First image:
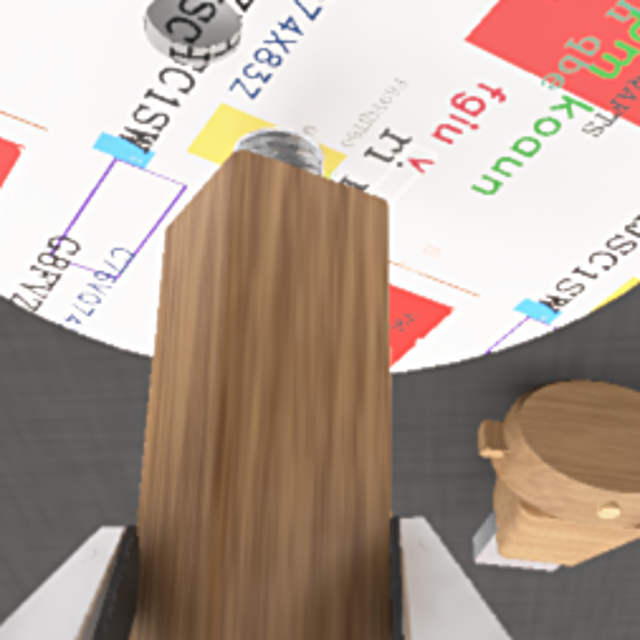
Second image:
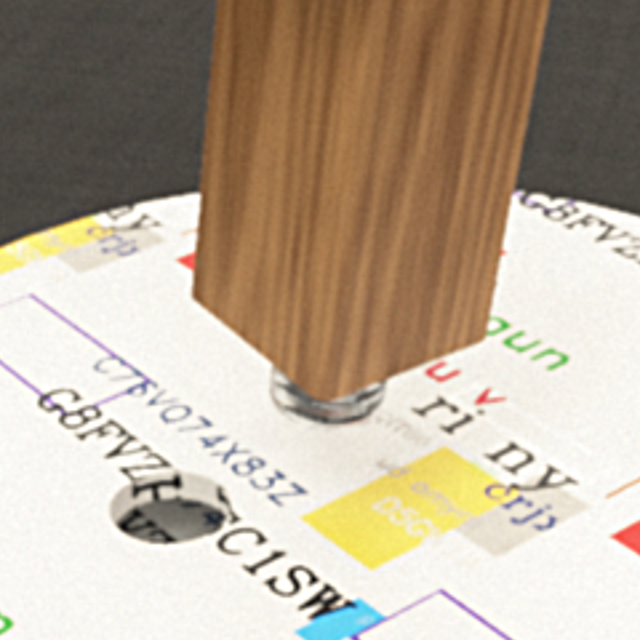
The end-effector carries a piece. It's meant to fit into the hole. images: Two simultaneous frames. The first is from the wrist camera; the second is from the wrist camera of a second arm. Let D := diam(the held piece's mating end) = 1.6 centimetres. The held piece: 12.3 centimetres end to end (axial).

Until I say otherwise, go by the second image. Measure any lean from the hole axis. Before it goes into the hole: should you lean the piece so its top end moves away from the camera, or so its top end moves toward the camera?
away

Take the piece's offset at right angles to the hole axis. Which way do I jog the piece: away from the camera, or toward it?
toward

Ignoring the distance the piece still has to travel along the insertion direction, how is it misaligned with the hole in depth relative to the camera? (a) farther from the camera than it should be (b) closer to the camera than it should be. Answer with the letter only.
a

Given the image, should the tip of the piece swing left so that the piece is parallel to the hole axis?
no

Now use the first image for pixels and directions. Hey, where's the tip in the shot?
(278, 153)

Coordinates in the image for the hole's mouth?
(193, 28)

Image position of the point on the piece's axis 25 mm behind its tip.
(272, 278)

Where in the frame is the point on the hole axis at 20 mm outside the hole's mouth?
(182, 111)

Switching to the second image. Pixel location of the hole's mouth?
(170, 506)

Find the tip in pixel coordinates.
(326, 399)

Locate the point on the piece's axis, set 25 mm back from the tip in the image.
(348, 237)

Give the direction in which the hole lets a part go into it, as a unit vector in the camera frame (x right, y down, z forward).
[0.03, 0.82, 0.57]

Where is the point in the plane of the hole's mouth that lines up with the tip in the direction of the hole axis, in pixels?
(326, 474)

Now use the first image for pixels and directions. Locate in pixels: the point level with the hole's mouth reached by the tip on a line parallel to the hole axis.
(280, 103)
